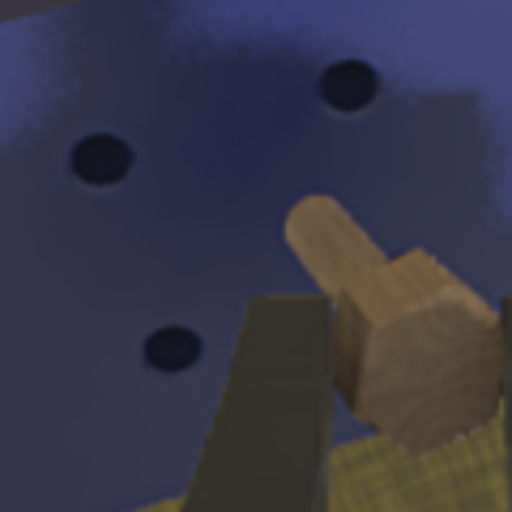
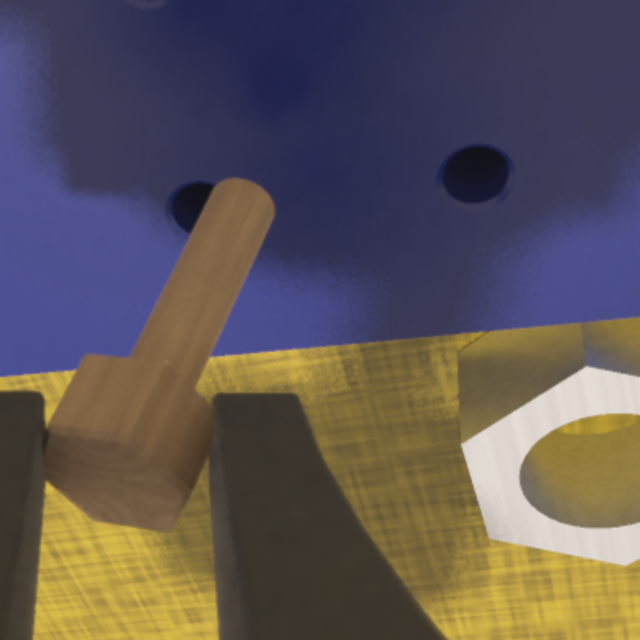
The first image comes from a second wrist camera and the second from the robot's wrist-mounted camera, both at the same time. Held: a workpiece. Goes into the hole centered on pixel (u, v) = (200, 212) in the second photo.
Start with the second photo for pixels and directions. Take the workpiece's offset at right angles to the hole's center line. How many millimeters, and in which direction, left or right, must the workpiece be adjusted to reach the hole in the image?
3.9 mm, left
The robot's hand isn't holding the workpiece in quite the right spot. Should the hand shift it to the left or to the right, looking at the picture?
It should shift it to the left.
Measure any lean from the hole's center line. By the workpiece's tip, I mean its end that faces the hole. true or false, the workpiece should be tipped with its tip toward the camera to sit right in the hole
false
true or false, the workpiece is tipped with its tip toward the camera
true
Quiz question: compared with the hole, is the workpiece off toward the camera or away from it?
Toward it
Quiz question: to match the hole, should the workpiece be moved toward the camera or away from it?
Away from it
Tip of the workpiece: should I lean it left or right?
Left.
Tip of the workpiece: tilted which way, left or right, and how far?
11° to the right
